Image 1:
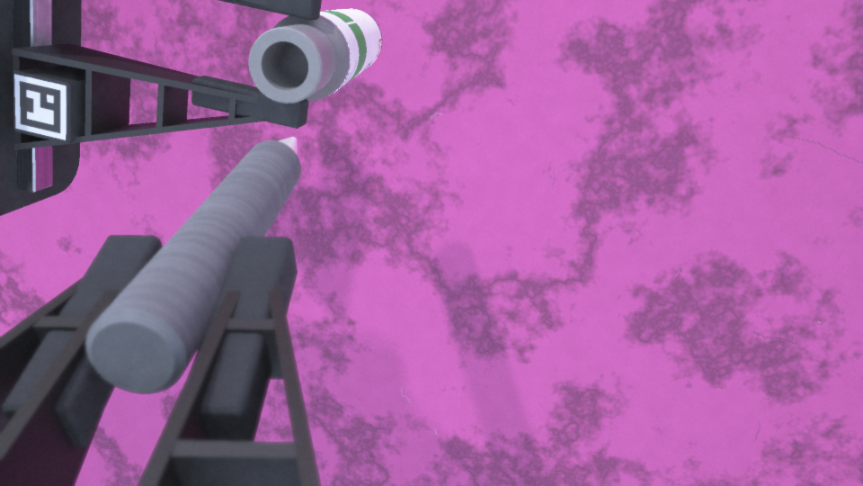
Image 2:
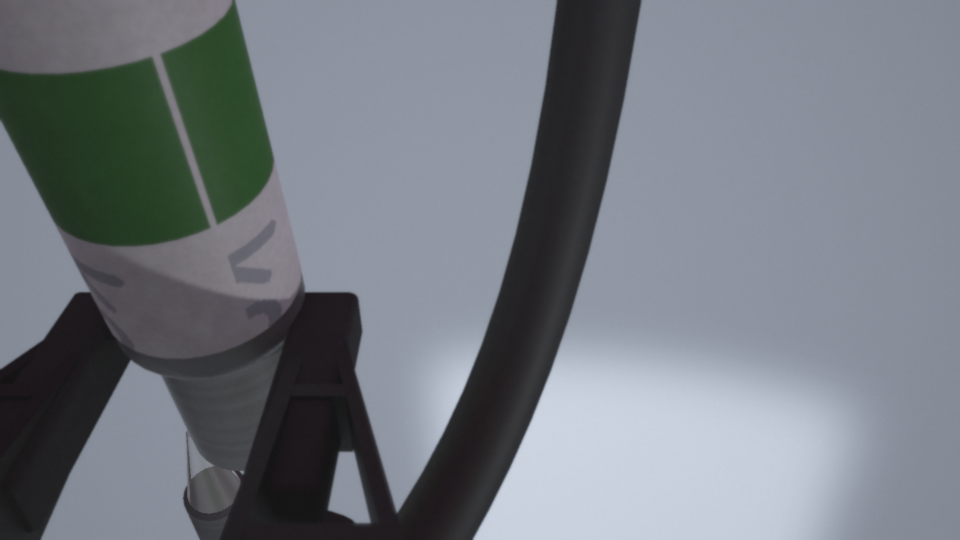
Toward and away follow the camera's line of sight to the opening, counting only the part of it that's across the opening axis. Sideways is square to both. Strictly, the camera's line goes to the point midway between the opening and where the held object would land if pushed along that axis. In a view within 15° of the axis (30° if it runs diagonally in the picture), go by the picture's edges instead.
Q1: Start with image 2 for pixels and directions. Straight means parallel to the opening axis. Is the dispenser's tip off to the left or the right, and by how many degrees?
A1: The right, 2.5°
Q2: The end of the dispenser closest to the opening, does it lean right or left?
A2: It leans right.
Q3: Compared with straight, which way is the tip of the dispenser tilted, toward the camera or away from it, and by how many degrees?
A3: Toward the camera, 3.9°
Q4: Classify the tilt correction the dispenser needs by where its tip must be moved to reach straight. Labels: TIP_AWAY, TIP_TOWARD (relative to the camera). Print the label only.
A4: TIP_AWAY
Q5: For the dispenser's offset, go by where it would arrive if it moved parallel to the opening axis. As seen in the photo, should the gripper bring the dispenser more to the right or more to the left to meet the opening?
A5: It should bring it more to the right.
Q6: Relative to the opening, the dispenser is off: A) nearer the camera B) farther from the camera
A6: B
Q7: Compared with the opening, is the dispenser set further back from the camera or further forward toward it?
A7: Further back
